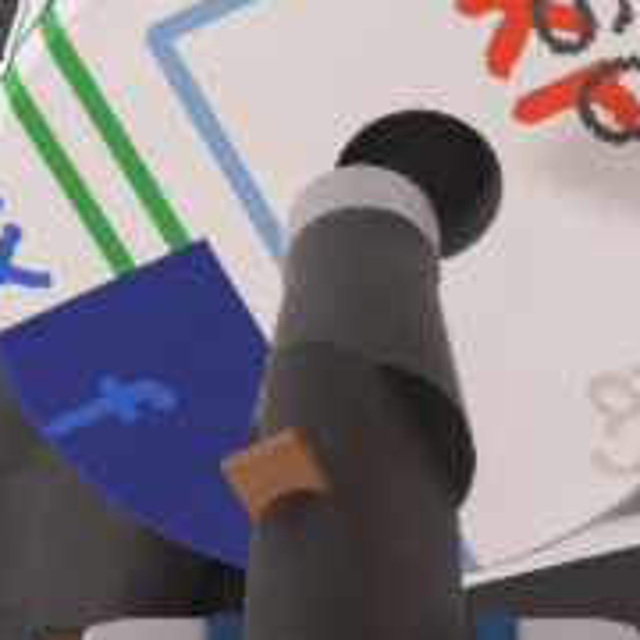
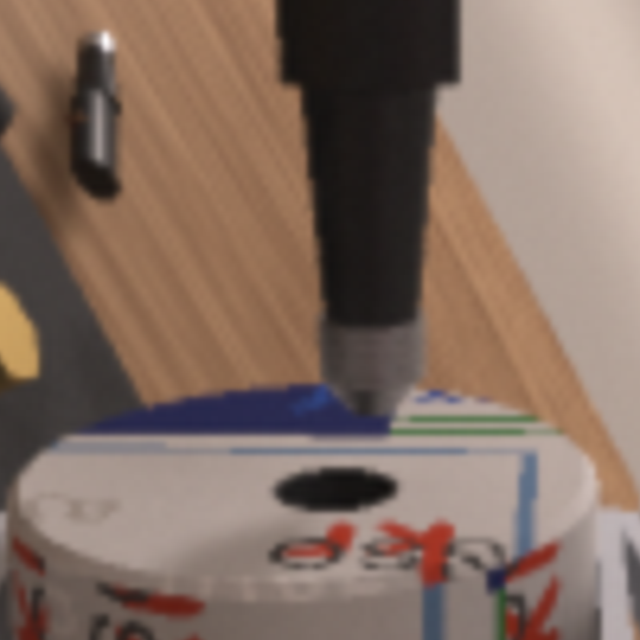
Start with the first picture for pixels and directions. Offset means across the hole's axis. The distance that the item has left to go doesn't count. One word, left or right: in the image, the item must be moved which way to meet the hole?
right
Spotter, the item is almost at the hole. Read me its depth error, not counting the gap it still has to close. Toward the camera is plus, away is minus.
+1.6 mm
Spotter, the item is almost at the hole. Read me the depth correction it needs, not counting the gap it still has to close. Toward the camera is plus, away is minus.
-1.6 mm
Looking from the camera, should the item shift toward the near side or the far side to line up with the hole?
Far side
